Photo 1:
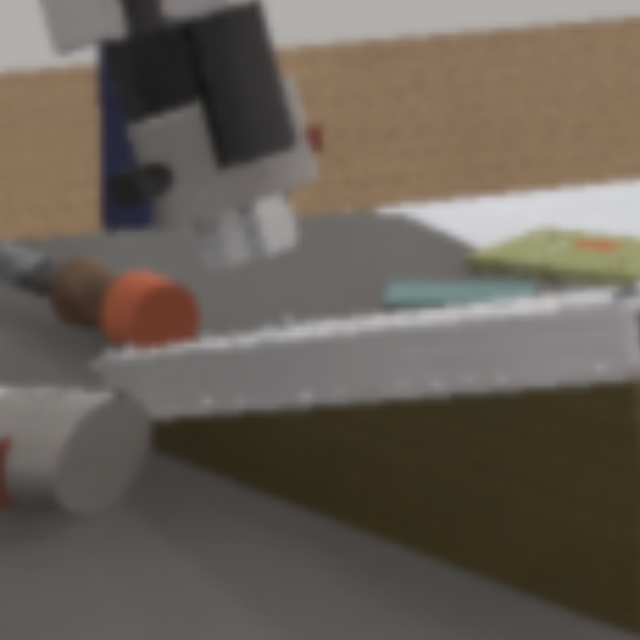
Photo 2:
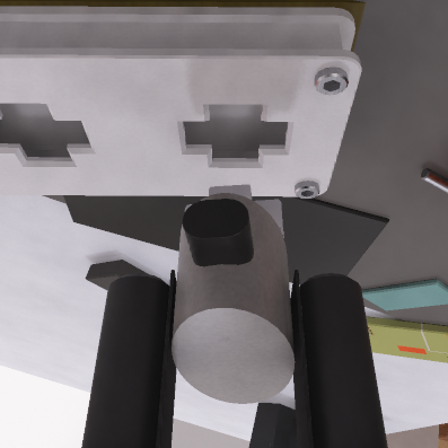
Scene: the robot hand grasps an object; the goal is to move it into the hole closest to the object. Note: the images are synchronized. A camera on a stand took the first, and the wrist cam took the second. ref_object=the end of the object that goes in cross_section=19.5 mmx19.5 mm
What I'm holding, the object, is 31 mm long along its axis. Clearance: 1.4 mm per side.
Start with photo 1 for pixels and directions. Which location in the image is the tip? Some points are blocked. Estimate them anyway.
(253, 255)
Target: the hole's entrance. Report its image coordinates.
(245, 336)
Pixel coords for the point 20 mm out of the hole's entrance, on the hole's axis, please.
(232, 236)
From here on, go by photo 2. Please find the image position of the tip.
(234, 212)
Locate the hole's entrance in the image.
(235, 138)
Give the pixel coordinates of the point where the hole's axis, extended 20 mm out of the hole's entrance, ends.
(234, 222)
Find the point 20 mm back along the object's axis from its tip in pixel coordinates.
(234, 302)
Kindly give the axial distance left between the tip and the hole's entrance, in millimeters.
16 mm
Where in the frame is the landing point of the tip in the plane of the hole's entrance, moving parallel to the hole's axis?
(235, 150)
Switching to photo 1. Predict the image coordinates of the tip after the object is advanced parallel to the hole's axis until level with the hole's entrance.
(263, 333)
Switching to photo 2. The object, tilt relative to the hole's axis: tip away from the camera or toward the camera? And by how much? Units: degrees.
Away, 9°
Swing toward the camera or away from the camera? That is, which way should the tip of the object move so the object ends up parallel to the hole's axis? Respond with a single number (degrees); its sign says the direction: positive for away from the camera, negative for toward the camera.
-9
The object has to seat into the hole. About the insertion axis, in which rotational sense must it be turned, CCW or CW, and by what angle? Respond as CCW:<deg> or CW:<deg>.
CW:6
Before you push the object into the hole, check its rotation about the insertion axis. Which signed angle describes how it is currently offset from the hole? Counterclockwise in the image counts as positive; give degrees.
+6°
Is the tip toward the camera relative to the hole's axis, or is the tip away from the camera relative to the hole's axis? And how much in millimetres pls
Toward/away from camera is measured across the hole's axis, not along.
Away, 4 mm
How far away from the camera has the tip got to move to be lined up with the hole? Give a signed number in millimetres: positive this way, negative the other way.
-4
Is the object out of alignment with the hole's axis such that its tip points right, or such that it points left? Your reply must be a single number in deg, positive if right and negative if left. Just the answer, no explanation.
0
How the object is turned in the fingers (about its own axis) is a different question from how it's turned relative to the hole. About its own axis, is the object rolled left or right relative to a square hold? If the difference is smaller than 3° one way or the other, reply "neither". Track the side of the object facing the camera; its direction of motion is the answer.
Left
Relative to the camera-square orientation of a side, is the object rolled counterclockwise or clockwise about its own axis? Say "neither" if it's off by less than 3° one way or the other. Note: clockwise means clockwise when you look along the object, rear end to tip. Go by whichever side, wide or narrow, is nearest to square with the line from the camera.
Counterclockwise
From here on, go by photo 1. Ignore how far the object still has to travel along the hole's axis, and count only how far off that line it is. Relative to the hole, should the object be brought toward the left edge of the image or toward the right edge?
It should be brought toward the left edge.
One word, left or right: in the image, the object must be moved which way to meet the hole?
left
